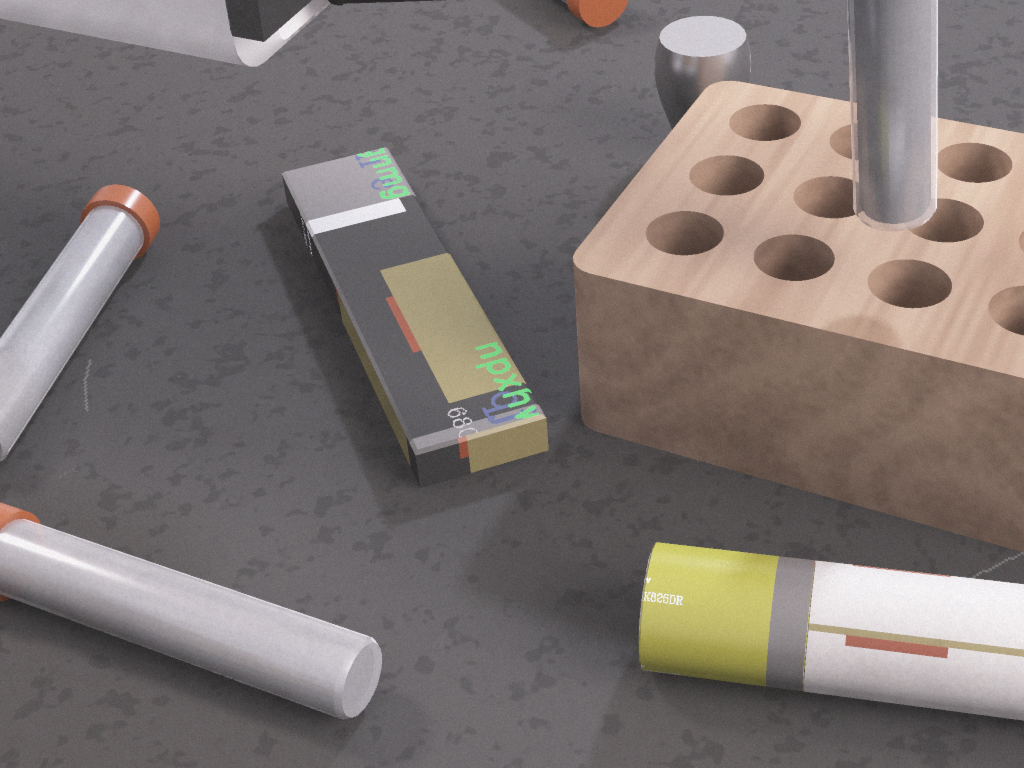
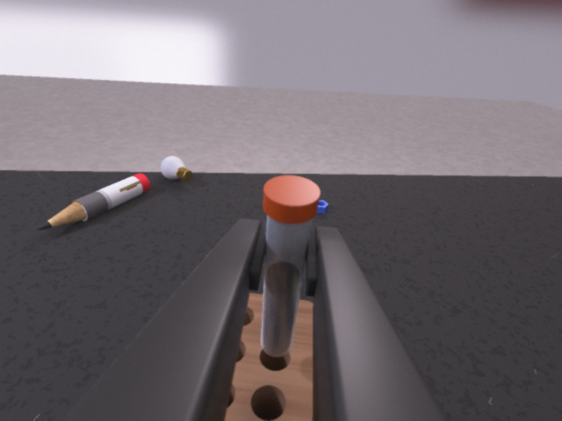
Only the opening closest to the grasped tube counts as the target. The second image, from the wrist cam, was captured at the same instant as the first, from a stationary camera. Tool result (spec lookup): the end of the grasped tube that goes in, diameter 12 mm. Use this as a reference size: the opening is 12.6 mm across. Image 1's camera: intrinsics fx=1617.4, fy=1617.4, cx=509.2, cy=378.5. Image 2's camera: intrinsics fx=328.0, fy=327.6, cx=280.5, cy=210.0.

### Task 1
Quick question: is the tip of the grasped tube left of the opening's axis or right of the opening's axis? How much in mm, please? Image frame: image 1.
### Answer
Left, 3.2 mm
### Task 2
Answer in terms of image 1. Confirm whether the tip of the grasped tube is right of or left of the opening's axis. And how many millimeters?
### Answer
Left, 3.2 mm
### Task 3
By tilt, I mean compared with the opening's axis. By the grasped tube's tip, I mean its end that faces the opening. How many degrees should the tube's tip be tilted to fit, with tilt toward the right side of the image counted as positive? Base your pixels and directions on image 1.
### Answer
-5°
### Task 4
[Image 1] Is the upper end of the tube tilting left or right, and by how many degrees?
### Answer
Left, 5 degrees
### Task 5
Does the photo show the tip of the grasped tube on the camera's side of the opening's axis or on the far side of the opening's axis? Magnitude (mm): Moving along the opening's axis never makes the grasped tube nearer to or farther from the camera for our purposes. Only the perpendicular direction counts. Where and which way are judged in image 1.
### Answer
Far side, 0.5 mm
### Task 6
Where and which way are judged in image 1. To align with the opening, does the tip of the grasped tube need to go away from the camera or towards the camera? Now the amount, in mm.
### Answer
Towards, 0.5 mm
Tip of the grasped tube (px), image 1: [895, 211]
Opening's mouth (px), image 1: [909, 283]
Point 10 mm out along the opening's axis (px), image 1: [915, 228]
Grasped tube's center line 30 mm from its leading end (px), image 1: [892, 25]
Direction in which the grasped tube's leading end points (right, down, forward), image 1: [0.15, 0.79, 0.60]
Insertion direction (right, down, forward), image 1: [0.07, 0.77, 0.63]
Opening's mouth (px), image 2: [275, 356]
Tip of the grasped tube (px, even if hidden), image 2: [276, 343]
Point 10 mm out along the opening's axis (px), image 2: [276, 340]
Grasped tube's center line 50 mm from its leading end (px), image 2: [286, 244]
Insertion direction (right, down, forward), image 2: [-0.07, 0.86, 0.50]
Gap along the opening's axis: 12.4 mm
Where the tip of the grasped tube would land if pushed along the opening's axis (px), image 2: [274, 364]
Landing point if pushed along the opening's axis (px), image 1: [888, 279]
